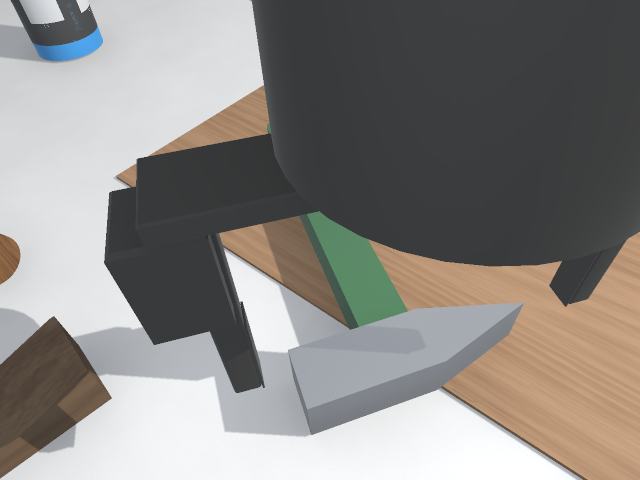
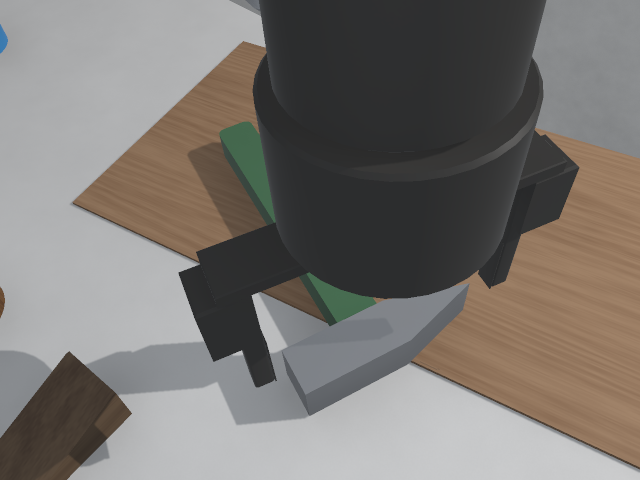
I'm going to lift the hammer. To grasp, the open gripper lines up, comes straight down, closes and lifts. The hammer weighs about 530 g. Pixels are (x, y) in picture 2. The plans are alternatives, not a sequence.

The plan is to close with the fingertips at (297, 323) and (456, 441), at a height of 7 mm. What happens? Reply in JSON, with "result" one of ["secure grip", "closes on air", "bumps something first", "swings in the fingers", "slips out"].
{"result": "secure grip"}

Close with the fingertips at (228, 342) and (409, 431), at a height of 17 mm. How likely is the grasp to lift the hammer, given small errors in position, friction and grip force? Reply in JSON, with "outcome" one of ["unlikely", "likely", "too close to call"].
{"outcome": "too close to call"}

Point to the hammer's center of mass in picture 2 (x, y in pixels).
(358, 331)

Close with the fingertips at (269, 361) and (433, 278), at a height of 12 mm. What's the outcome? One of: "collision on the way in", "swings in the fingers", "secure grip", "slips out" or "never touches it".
secure grip
